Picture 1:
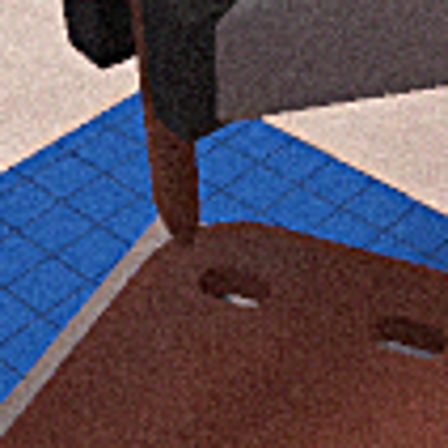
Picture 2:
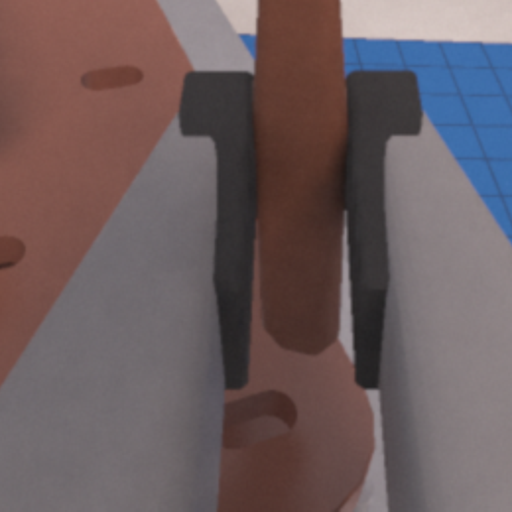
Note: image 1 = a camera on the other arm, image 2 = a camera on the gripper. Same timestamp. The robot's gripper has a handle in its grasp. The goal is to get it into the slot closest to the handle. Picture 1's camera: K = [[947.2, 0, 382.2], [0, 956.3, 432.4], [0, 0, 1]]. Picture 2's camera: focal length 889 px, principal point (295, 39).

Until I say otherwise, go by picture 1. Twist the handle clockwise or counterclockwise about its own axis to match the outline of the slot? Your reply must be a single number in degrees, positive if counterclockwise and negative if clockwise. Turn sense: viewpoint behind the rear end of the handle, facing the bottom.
37.8
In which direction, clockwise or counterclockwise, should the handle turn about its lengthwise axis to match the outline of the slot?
counterclockwise
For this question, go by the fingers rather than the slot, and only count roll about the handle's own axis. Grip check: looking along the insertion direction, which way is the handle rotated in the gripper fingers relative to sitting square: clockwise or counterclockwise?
Clockwise
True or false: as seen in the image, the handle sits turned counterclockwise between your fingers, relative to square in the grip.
False
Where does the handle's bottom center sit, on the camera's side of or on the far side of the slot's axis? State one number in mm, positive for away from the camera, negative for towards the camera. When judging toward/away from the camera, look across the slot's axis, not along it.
2.3
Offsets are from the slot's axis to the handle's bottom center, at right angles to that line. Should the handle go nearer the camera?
Yes
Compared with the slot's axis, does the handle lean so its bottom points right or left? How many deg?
6.1° left
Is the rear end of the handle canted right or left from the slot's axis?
right
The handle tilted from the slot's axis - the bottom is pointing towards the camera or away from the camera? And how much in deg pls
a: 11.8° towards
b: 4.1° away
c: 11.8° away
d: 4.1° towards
b
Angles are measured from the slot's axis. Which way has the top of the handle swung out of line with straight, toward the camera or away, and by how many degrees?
Toward the camera, 4.1°
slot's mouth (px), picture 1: (234, 285)
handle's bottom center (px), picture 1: (178, 232)
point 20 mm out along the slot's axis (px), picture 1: (214, 181)
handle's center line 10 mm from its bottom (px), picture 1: (174, 179)
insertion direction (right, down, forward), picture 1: [0.01, 0.61, 0.79]
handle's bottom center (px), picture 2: (300, 343)
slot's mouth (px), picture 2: (253, 418)
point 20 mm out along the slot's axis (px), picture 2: (266, 322)
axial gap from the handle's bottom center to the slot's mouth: 10.4 mm
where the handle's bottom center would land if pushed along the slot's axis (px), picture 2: (292, 390)
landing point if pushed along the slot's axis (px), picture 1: (191, 283)
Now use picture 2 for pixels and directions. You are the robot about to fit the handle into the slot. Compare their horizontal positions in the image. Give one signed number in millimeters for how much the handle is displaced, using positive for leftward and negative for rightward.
-4.7 mm
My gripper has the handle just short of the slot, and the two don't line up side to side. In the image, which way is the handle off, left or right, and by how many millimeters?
Right, 4.7 mm
